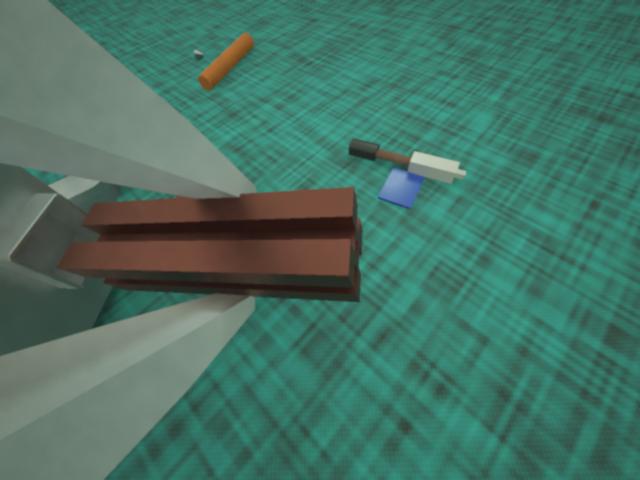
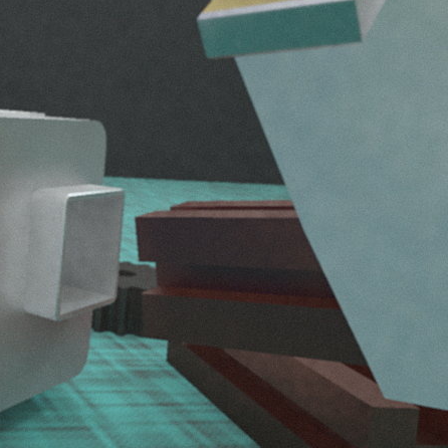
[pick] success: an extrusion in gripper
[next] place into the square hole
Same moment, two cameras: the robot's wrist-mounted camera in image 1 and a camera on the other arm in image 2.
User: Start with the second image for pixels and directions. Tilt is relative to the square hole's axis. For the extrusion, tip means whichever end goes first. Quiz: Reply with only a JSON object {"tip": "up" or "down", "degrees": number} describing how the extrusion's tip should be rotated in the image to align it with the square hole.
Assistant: {"tip": "up", "degrees": 8}
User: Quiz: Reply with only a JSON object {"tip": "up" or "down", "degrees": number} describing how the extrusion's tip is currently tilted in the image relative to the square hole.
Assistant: {"tip": "down", "degrees": 8}
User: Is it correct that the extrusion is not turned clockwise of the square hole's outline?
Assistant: Yes
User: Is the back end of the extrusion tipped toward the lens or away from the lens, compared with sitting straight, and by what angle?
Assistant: Toward the lens, 4°
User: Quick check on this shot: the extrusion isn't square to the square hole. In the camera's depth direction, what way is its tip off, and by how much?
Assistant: Away from the camera, 4°
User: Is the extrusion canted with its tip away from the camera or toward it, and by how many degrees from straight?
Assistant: Tip away from the camera, 4°
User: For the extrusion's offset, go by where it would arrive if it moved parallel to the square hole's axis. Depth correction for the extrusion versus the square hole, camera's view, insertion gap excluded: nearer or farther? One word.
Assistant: farther
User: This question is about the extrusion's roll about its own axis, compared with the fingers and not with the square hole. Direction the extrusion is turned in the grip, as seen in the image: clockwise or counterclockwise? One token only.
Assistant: clockwise
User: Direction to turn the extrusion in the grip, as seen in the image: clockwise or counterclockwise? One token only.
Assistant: counterclockwise
